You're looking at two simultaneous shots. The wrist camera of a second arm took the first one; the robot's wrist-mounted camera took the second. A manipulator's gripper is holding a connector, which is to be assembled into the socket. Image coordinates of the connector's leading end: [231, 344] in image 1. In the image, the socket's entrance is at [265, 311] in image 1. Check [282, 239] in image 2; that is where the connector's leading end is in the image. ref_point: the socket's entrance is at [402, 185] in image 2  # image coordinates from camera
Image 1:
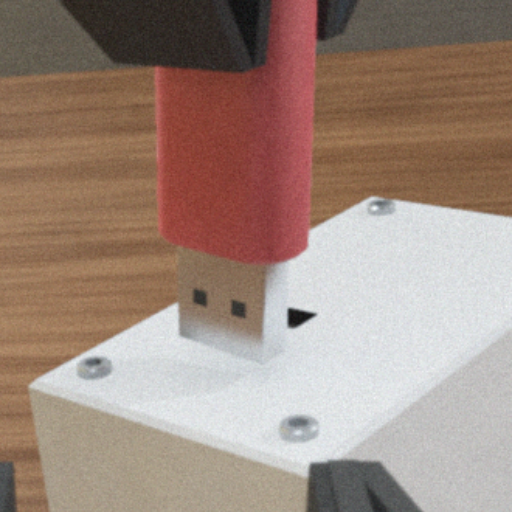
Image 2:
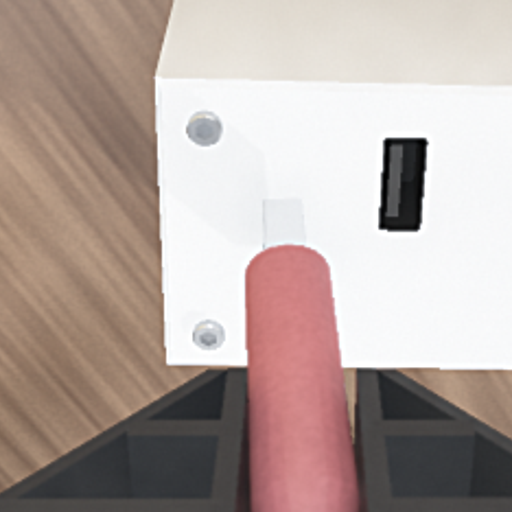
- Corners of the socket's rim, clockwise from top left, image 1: [211, 310], [237, 295], [320, 313], [294, 329]
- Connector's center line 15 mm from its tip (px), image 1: [232, 215]
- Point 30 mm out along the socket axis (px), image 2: [423, 342]
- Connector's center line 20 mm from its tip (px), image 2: [291, 355]
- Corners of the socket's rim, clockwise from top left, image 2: [383, 136], [429, 137], [421, 232], [377, 231]
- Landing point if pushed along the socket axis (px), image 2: [282, 227]
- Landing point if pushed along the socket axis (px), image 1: [233, 366]
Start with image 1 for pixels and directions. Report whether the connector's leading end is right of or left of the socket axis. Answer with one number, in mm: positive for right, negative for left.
-4.2
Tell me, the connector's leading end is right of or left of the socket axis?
Left
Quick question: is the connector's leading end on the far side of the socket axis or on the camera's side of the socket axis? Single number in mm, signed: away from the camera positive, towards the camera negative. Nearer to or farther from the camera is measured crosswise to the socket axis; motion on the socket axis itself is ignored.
-14.5
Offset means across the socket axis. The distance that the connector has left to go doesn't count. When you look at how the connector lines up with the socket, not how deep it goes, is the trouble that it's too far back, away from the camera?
No
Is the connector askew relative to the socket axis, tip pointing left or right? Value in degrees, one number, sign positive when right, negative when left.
-5
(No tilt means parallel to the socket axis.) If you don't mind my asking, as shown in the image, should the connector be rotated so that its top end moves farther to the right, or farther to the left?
Its top end should move 5° farther to the left.
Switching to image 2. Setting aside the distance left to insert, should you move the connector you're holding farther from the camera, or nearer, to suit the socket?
Nearer
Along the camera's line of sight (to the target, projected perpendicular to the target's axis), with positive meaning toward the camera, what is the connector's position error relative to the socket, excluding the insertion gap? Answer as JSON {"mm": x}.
{"mm": -5.0}
